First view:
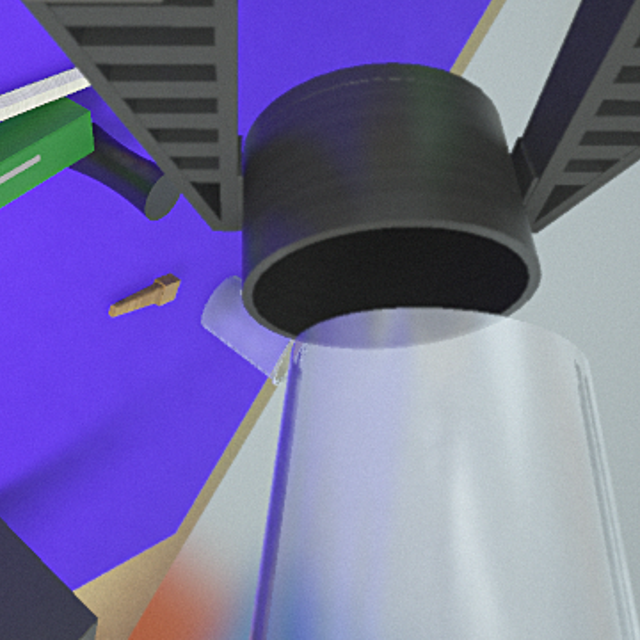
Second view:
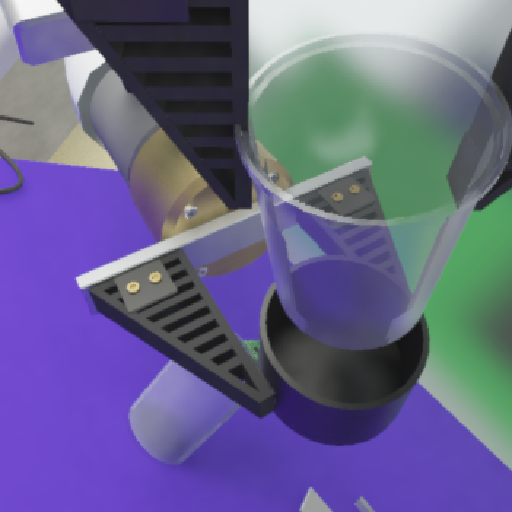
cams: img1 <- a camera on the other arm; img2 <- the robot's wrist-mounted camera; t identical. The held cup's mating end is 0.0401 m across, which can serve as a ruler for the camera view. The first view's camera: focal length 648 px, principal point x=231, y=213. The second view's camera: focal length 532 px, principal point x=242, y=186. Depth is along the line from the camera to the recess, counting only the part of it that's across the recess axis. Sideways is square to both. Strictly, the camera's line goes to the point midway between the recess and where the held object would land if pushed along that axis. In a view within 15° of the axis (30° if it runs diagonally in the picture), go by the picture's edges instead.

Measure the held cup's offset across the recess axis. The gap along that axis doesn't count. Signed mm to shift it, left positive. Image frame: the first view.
5.2 mm
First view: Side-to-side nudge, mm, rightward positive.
-5.2 mm
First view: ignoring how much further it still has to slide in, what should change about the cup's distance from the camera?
make it farther
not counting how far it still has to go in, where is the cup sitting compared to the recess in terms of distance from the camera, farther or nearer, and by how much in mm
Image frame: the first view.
nearer, 4.3 mm
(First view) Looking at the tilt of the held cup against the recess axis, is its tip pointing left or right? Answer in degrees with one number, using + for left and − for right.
-7
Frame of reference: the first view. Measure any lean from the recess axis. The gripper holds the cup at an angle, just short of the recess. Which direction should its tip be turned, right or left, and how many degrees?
Left, 7 degrees
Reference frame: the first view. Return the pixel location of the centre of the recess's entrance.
x=385, y=296
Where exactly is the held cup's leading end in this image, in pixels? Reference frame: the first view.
x=430, y=367
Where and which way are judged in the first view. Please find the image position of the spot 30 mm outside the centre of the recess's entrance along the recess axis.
x=409, y=495
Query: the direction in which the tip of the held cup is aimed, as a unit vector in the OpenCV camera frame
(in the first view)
[0.15, -0.84, 0.52]
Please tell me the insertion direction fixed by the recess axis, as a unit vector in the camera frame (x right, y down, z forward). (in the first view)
[0.02, -0.84, 0.54]
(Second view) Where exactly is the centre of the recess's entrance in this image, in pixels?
x=343, y=324
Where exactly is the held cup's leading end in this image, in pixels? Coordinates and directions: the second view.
x=350, y=277
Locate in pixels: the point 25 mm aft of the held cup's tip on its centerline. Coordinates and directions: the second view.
x=355, y=225
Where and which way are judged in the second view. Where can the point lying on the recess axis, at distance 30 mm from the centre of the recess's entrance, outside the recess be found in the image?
x=360, y=263
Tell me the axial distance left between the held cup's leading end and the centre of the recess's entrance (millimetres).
13.7
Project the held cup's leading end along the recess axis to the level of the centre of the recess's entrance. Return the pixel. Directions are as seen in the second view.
x=343, y=303
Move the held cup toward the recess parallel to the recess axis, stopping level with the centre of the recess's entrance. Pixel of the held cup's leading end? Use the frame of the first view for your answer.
x=417, y=281
